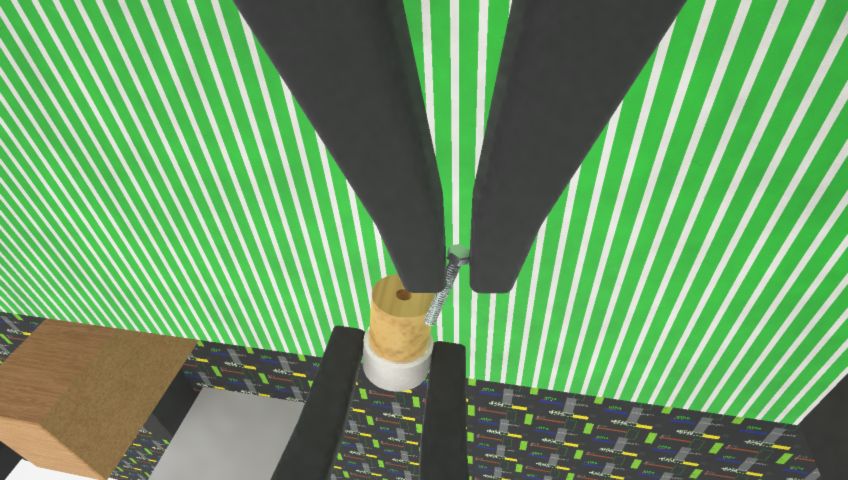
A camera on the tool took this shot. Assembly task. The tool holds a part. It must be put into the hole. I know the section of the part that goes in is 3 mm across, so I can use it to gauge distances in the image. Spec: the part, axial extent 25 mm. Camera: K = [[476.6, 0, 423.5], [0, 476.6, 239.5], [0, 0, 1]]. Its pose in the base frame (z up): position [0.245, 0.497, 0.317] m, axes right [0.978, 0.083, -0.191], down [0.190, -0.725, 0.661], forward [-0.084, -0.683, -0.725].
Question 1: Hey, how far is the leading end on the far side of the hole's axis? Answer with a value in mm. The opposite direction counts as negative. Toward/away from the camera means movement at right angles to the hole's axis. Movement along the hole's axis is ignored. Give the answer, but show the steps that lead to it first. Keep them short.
Leading end at (429, 321), hole at (403, 294)
Gap along the axis ≈ 1.3 mm
Pushed straight in, it lands at (429, 325)
Its miss has a component of 26.8 px nearer to the camera
Scale that way ≈ 2.7 px/mm
Offset = 26.8 / 2.7 = 9.9 mm
Final answer: -9.9
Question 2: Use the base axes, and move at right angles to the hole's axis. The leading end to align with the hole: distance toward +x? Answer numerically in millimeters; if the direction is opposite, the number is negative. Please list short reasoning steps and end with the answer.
Move to the right ≈ -7.6 mm, along [1.00, -0.01, -0.10]
Move further from the camera ≈ 9.9 mm, along [-0.10, -0.13, -0.99]
x: -7.6 × 1.0 + 9.9 × -0.1 = -8.6 mm
Final answer: -8.6
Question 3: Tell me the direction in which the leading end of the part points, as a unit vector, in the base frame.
[-0.17, -0.98, 0.05]
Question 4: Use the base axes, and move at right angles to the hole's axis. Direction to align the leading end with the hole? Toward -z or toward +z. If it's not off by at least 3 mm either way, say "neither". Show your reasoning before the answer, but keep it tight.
Move to the right ≈ -7.6 mm, along [1.00, -0.01, -0.10]
Move further from the camera ≈ 9.9 mm, along [-0.10, -0.13, -0.99]
z: -7.6 × -0.1 + 9.9 × -0.99 = -9.0 mm
Final answer: -z
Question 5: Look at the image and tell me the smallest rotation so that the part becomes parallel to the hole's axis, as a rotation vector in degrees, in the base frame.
[-5, 1, 10]
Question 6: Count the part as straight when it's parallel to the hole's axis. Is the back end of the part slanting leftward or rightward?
It slants rightward.
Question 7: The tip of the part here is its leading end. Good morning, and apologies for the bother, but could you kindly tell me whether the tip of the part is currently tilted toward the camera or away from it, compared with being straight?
Away
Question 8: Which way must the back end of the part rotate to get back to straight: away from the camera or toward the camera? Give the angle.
Away from the camera, 6°
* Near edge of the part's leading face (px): (429, 325)
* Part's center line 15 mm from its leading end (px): (447, 281)
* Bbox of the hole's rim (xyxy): [395, 289, 412, 300]
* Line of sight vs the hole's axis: 48 degrees
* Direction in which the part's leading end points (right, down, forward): [-0.25, 0.72, 0.65]
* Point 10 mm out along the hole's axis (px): (407, 265)
